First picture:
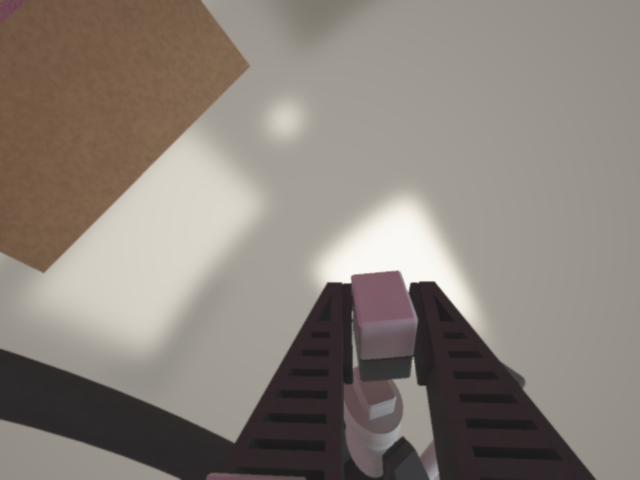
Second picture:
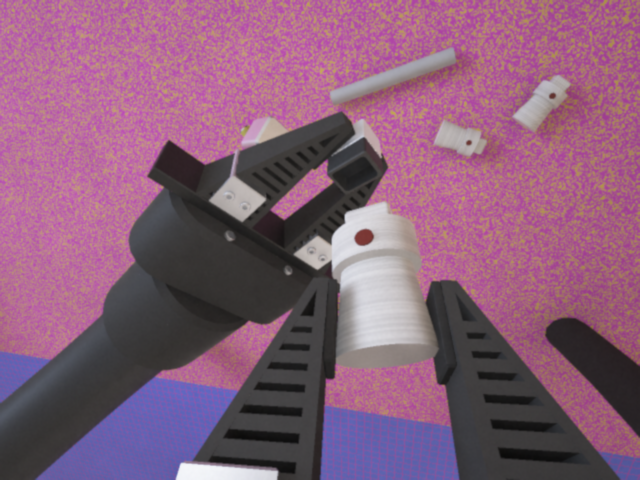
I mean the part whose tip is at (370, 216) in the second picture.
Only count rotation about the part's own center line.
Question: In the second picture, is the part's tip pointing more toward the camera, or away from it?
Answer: Away
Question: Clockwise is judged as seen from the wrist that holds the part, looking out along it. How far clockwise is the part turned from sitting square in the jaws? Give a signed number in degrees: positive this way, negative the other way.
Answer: -19
